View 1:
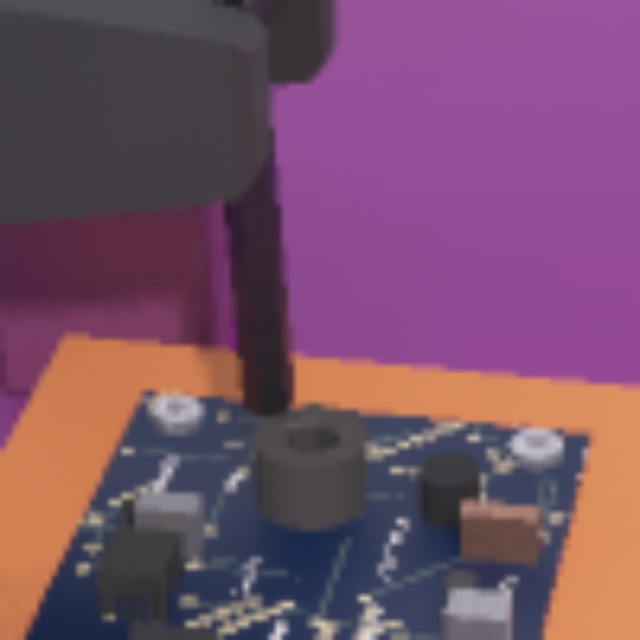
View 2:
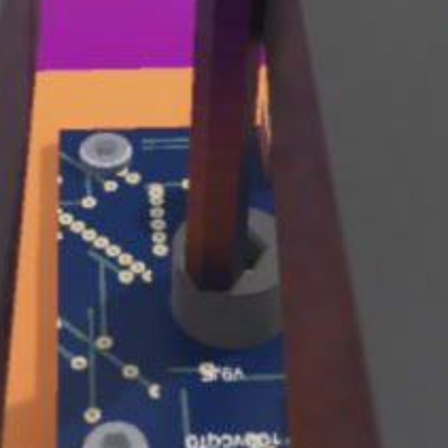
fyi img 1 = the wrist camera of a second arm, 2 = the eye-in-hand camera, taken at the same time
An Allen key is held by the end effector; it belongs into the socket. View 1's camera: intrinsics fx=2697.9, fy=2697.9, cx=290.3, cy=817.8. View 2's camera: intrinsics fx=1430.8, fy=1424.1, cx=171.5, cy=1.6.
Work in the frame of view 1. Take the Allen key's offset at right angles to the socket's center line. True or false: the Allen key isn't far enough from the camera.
False

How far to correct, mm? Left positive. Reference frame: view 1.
-4.3 mm

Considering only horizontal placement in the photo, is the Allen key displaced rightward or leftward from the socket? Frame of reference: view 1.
It's displaced leftward.

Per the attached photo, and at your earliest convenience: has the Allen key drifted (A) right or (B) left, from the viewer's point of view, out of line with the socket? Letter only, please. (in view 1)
B

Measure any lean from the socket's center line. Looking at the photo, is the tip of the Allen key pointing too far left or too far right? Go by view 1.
It's pointing too far right.

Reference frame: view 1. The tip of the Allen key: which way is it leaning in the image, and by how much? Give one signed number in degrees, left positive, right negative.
-2°
